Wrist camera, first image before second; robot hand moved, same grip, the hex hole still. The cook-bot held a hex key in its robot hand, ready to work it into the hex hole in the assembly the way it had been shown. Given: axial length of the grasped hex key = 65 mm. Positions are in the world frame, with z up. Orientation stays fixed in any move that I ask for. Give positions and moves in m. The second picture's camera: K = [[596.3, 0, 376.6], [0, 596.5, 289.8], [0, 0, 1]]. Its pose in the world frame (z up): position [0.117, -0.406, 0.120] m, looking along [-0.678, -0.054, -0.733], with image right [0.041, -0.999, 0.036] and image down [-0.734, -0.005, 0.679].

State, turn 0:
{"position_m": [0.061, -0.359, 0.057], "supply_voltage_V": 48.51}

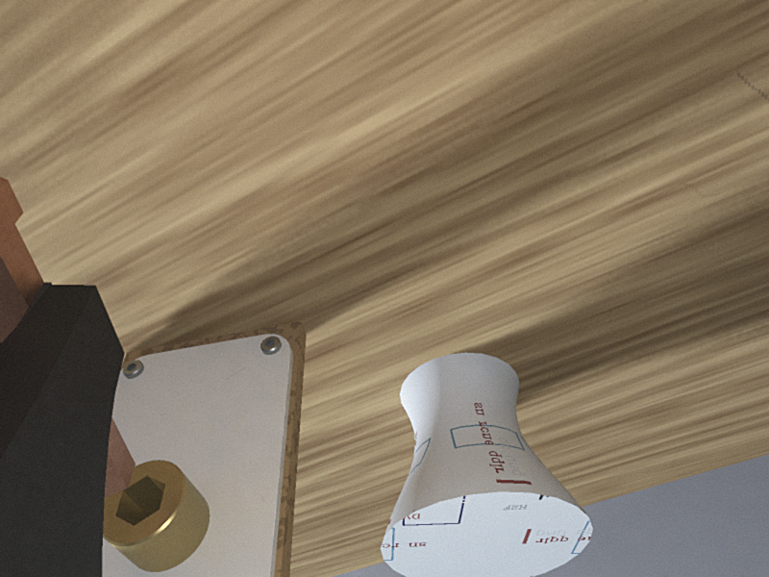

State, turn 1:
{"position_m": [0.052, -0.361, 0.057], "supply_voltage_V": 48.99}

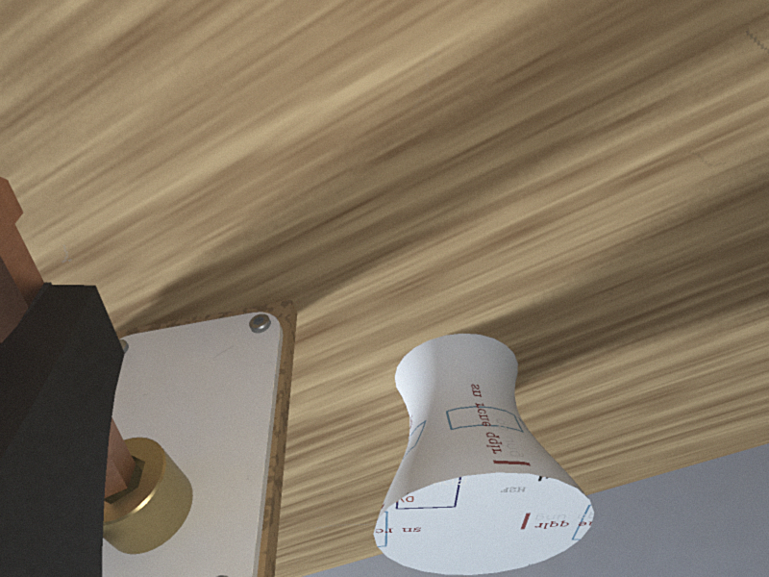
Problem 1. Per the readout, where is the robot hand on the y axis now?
-0.361

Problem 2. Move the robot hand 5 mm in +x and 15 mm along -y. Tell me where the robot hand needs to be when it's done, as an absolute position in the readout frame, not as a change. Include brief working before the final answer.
Now at [0.052, -0.361, 0.057]
Move by [0.005, -0.015, 0.000]
x: 0.052 + 0.005 = 0.057
y: -0.361 - 0.015 = -0.376
z: 0.057 + 0.000 = 0.057
Final answer: [0.057, -0.376, 0.057]

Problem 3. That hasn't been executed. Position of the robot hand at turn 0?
[0.061, -0.359, 0.057]

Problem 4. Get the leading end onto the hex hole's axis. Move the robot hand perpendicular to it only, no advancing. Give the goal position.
[0.052, -0.362, 0.056]
